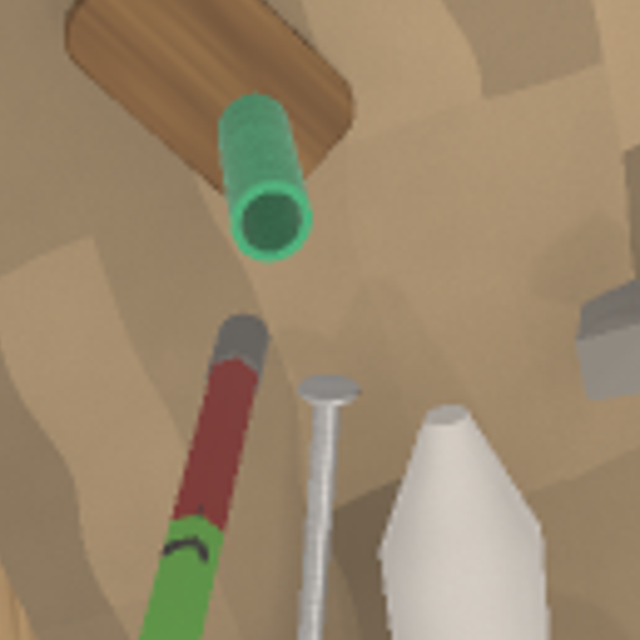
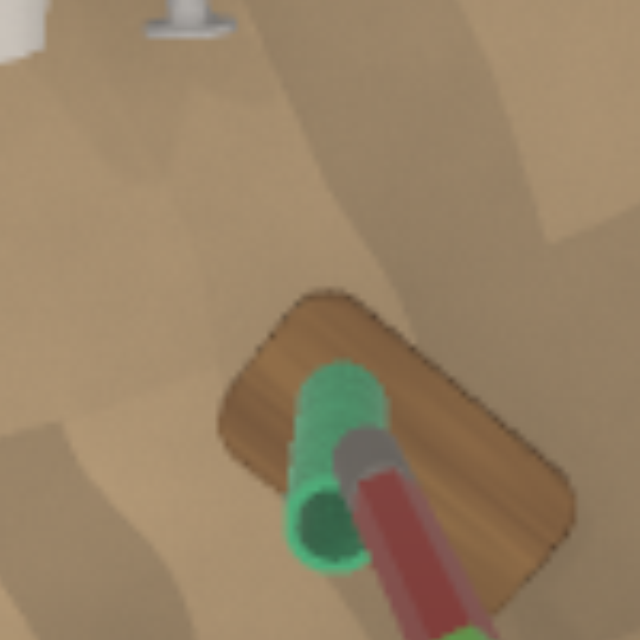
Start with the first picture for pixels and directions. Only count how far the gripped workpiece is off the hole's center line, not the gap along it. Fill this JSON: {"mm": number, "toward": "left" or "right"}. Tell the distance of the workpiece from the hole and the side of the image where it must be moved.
{"mm": 6.4, "toward": "right"}

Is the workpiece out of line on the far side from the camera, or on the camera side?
On the far side from the camera, 10.6 mm.

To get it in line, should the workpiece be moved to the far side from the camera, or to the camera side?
To the camera side, 10.6 mm.

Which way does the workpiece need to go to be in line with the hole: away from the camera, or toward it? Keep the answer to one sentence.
It needs to go toward the camera.

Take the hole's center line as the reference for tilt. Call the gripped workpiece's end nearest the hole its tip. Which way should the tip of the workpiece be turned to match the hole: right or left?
Left
